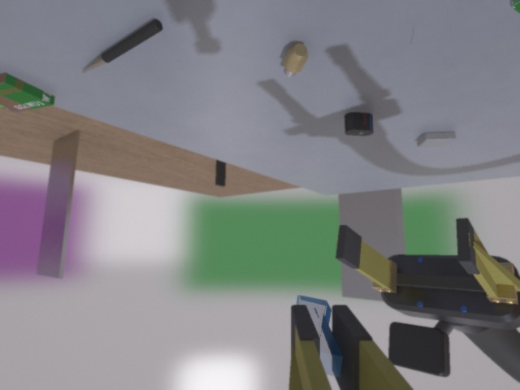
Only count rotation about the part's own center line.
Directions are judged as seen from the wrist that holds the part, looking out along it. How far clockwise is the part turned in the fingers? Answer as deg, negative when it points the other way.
10
